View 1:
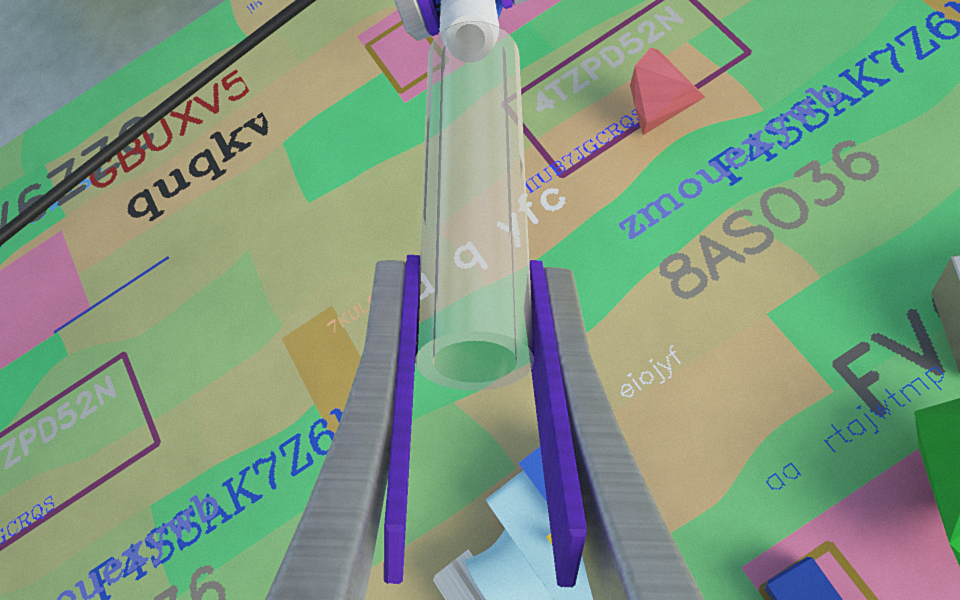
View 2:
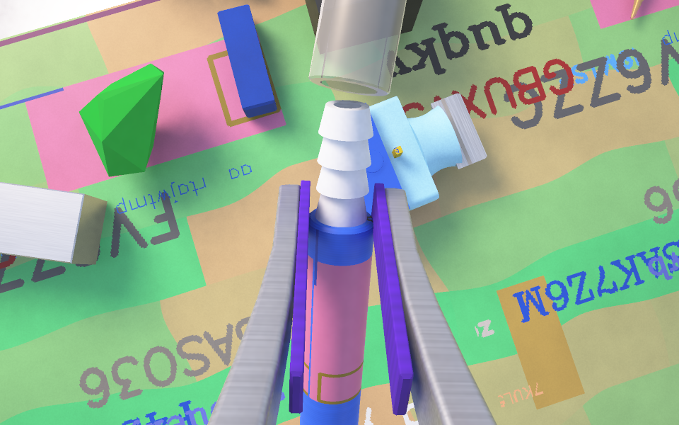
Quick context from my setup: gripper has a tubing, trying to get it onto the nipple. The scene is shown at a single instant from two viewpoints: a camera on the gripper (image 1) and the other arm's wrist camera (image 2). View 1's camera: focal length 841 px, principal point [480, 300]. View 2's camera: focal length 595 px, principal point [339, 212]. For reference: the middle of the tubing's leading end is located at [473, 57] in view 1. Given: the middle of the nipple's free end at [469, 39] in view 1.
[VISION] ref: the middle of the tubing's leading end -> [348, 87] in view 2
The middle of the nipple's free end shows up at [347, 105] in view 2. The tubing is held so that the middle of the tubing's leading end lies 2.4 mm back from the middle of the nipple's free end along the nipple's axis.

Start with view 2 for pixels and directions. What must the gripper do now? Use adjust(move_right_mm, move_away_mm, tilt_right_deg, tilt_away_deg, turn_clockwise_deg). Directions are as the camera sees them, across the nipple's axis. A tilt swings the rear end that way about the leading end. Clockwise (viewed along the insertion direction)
adjust(-0.1, -2.0, -7, -20, 0)
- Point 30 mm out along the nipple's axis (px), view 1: [474, 121]
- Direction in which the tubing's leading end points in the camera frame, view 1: [-0.01, -0.83, 0.56]
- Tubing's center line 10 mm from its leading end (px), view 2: [360, 24]
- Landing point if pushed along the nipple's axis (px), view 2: [348, 102]
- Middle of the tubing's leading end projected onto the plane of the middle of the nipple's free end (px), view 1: [473, 52]

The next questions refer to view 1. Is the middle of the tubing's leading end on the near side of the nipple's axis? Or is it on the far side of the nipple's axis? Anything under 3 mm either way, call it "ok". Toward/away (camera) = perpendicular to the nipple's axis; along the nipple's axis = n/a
ok

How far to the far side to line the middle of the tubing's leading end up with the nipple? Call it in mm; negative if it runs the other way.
-2
